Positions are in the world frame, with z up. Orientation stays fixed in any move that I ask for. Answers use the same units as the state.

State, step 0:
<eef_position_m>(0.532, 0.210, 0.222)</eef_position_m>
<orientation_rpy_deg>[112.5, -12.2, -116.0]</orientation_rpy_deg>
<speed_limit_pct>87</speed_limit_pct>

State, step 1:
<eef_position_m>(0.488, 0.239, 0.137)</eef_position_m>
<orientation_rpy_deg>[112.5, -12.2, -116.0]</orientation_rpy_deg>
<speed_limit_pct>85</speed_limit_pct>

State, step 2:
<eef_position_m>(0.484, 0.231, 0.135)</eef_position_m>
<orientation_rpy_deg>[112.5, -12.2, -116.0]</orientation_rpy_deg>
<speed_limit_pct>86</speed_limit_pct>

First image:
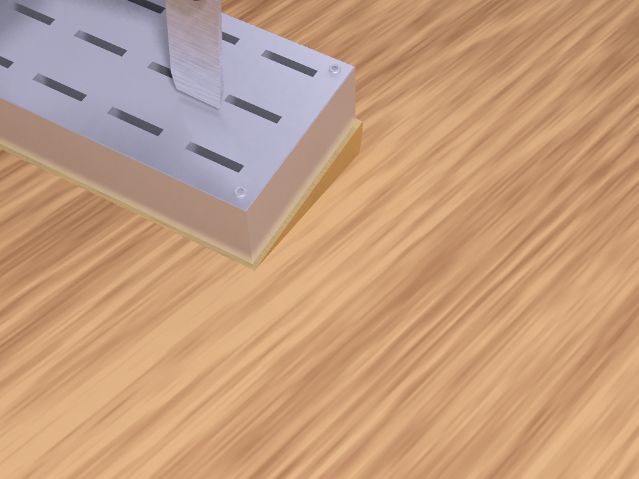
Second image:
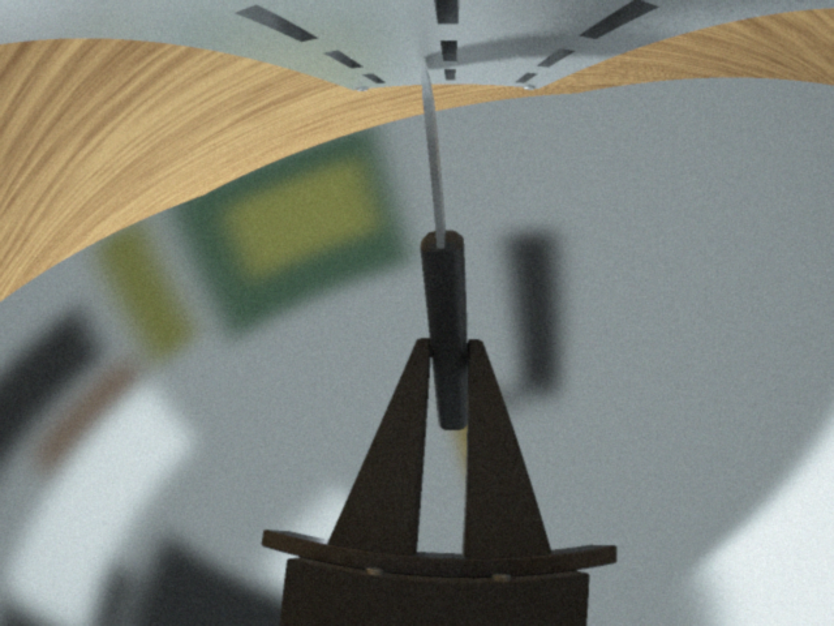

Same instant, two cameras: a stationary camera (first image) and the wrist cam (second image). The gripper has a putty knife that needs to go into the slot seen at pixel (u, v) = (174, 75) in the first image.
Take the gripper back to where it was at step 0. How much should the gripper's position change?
(0.048, -0.021, 0.087)

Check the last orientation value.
[112.5, -12.2, -116.0]
